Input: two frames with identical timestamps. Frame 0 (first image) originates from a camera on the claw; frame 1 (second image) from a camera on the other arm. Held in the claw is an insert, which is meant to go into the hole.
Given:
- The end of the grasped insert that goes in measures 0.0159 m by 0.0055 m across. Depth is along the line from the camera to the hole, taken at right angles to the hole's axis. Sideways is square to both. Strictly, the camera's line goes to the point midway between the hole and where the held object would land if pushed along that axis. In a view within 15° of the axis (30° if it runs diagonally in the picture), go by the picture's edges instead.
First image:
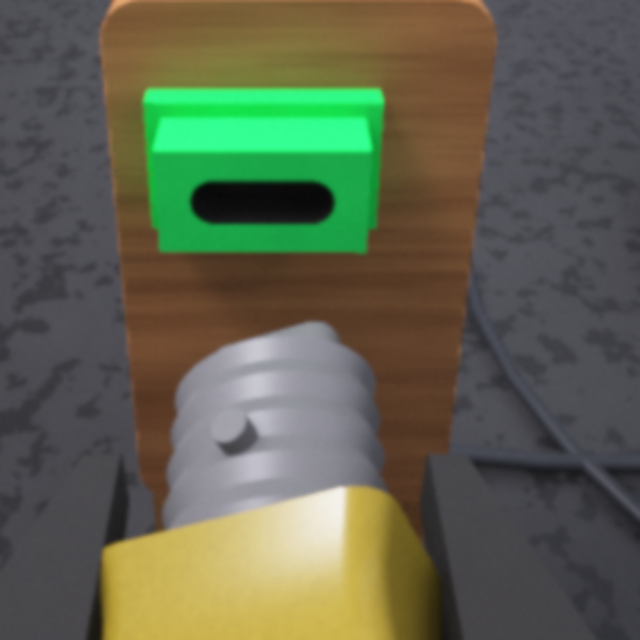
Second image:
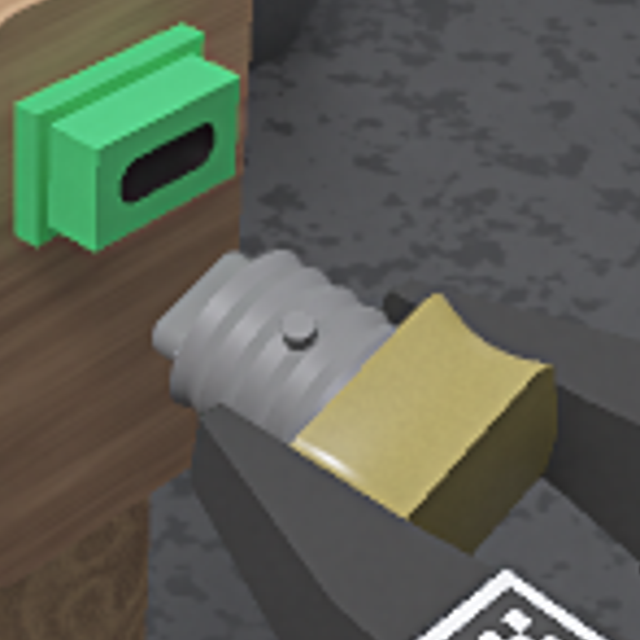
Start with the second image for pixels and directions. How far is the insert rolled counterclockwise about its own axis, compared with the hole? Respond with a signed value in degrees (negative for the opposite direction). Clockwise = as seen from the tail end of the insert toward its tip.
+22.8
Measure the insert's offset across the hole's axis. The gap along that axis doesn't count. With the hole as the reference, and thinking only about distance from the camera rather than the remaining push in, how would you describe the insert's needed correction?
Closer to the camera
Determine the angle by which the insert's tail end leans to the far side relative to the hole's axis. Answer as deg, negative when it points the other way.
+4.8
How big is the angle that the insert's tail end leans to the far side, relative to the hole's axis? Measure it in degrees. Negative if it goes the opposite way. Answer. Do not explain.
+4.8
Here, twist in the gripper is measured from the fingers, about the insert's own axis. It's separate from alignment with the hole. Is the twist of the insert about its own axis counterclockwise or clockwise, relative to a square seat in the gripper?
Counterclockwise
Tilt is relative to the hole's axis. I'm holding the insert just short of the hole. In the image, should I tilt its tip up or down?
Down
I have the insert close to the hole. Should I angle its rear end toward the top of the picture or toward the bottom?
Top
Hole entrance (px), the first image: (262, 202)
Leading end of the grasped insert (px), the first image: (274, 348)
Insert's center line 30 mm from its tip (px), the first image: (274, 623)
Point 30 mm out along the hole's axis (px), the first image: (255, 410)
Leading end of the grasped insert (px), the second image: (194, 299)
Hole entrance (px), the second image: (168, 163)
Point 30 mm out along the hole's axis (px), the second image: (375, 270)
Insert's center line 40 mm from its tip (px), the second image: (467, 490)
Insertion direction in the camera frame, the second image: [-0.68, -0.34, 0.64]
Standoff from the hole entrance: 3.7 mm
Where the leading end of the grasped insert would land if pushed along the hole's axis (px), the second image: (171, 286)
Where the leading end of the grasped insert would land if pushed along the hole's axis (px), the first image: (274, 326)
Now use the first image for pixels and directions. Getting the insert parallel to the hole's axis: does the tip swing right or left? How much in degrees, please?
Right, 0.4°
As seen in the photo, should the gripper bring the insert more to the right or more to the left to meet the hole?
It should bring it more to the left.
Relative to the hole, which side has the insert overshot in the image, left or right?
Right
